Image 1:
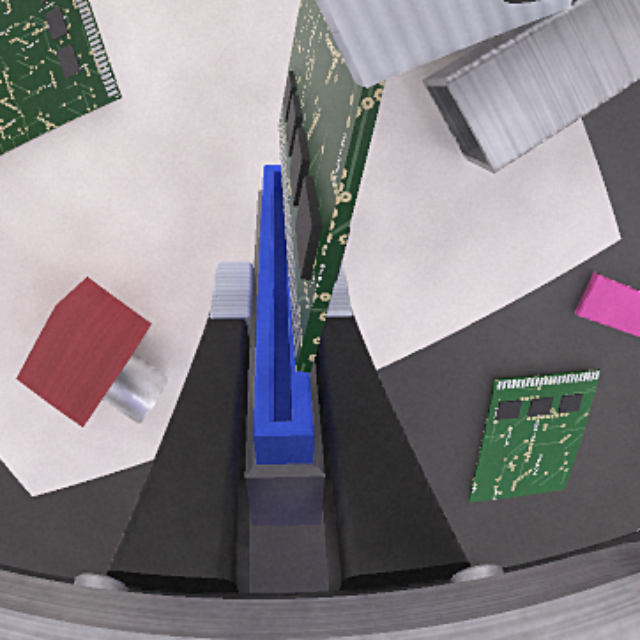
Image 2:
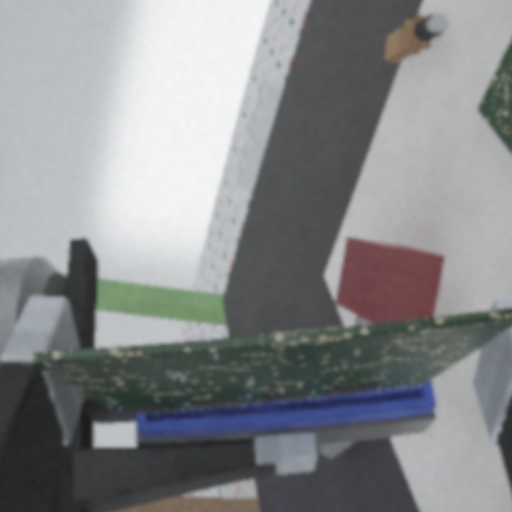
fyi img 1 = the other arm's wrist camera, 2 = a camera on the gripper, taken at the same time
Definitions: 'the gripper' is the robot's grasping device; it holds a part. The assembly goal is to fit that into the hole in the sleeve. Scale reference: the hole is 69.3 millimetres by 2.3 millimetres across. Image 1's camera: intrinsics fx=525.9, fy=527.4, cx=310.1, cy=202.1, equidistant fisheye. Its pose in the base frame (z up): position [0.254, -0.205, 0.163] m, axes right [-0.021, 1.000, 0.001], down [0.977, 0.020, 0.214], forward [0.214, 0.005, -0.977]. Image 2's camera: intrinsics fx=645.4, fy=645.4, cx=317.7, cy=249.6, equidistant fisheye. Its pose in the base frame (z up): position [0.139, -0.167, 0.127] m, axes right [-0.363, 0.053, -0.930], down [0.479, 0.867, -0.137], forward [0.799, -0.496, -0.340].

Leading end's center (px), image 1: (288, 207)
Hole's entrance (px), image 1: (280, 256)
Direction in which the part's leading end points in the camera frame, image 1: [-0.18, 0.86, 0.48]
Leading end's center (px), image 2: (273, 399)
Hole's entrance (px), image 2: (287, 406)
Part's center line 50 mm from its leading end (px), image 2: (282, 356)
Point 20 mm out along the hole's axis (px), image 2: (289, 381)
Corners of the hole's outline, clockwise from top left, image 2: (148, 411), (421, 389), (423, 397), (148, 420)
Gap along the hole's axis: 11.8 mm
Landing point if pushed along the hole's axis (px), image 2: (273, 413)
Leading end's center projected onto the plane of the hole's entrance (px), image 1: (288, 267)

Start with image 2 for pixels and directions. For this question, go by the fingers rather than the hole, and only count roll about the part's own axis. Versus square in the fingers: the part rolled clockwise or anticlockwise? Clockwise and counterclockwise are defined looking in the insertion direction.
Anticlockwise

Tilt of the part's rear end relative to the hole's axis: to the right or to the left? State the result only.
Right

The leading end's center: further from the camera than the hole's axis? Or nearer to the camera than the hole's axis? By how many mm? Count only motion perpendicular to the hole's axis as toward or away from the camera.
Nearer, 1.9 mm

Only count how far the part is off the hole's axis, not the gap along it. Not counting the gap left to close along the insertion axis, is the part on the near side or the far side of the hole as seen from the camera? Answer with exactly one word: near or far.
near

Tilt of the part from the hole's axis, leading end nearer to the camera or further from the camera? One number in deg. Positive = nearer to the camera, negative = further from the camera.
-9

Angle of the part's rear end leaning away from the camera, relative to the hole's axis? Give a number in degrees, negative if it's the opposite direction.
-9

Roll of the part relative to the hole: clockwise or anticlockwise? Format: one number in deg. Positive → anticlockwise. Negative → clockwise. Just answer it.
1

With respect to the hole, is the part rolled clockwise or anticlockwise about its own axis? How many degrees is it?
Anticlockwise, 1°

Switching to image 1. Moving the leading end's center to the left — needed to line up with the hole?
Yes

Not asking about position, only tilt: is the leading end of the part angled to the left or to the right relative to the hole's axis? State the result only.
Left

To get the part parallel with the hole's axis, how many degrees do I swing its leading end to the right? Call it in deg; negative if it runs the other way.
9
